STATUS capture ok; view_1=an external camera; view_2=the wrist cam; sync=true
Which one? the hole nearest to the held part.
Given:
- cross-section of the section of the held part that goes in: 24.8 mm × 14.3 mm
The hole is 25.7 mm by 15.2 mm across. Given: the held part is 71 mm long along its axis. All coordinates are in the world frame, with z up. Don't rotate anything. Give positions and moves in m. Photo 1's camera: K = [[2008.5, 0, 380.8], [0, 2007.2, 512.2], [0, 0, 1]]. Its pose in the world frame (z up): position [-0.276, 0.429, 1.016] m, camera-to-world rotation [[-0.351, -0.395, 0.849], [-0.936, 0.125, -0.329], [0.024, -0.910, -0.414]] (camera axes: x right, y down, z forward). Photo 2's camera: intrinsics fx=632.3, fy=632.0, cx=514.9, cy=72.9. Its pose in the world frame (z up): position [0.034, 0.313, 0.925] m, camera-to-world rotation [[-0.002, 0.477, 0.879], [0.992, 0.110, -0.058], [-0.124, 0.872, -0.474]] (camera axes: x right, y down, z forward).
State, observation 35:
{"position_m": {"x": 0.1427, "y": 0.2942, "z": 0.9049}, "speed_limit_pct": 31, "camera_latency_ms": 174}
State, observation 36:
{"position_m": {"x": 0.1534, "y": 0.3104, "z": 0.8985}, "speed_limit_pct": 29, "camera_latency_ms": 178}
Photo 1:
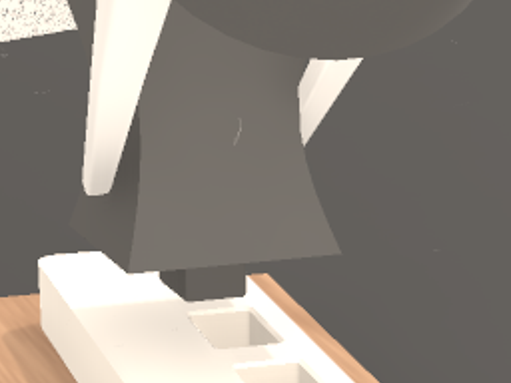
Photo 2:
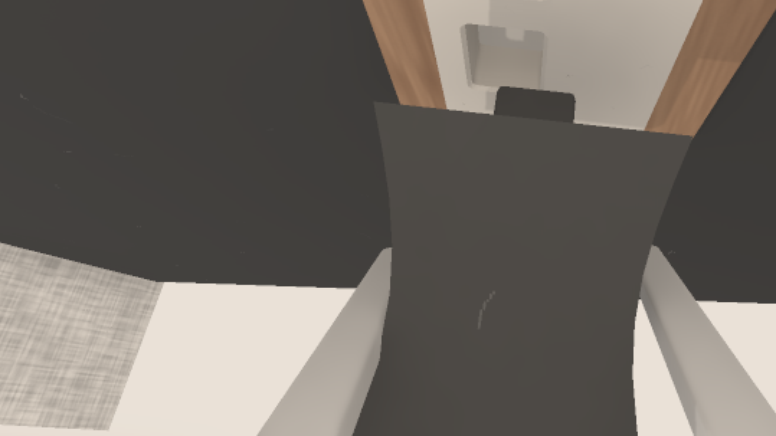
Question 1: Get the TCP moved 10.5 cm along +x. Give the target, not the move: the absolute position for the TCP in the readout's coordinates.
{"x": 0.2584, "y": 0.3104, "z": 0.8985}
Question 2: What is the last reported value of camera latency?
178 ms
